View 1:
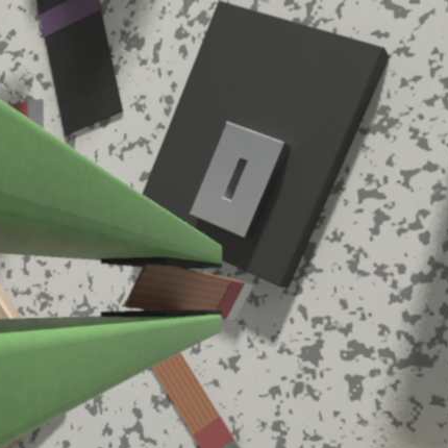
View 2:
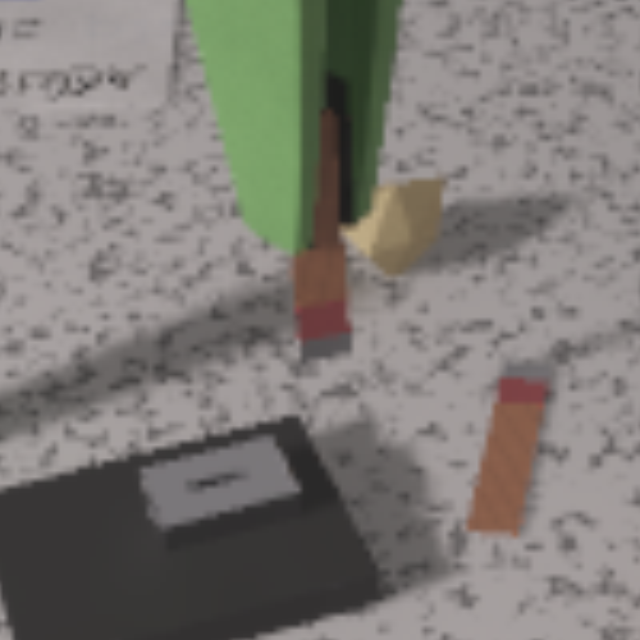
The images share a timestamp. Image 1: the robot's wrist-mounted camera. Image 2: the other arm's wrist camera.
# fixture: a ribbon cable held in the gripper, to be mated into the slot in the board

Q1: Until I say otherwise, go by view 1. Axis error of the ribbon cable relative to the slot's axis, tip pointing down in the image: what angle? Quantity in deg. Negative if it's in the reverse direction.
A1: 1
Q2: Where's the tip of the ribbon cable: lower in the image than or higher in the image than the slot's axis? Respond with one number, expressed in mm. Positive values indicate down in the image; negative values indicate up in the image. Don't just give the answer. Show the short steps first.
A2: Tip at x=241, y=301, slot at x=234, y=178
Gap along the axis ≈ 5.7 mm
Pushed straight in, it lands at x=252, y=302
Its miss has a component of 114.4 px down in the image
Scale that way ≈ 5.01 px/mm
Offset = 114.4 / 5.01 = 22.8 mm
Answer: 22.8
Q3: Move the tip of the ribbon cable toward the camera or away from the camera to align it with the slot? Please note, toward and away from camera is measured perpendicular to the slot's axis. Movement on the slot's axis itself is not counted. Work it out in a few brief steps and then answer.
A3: View 1: tip at x=241, y=301, slot at x=234, y=178
View 2: tip at x=326, y=356, slot at x=217, y=478
Let g be the gap along the axis, d the offset away from view 1's camera, and s the offset downward in view 1
s ≈ 22.8 mm
In view 1 it looks -11.6 mm out along the axis: 0.4 g + 0.9 d - 0.17 s = -11.6
In view 2 it looks 15.6 mm out along the axis: 0.77 g - 0.61 d + 0.19 s = 15.6
Solving: g = 5.8 mm, d = -11.2 mm
Answer: away
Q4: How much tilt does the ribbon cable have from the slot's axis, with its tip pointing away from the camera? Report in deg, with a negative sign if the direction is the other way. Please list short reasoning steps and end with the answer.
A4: If it were straight, the ribbon cable would be seen about 21° from end-on
It's seen about 23° from end-on
Its rear end leans 23 - 21 = 2° away from the camera, so its tip points toward the camera
Answer: -2
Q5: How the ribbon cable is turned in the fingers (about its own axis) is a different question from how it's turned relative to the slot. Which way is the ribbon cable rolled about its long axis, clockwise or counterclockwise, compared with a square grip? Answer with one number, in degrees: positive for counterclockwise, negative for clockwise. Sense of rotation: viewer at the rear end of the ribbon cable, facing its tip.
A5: -28
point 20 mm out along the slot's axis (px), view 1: x=193, y=158
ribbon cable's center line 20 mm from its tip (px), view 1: x=196, y=293
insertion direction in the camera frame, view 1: [0.44, 0.03, 0.90]
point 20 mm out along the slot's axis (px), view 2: x=201, y=365
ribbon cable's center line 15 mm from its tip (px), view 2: x=319, y=273
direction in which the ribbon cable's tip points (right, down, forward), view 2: [0.05, 0.66, 0.75]
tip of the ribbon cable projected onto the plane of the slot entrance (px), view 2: x=329, y=387
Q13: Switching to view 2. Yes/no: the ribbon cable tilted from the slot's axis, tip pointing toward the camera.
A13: no
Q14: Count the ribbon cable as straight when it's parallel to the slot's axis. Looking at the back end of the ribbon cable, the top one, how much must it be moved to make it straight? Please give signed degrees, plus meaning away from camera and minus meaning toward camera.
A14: +3°
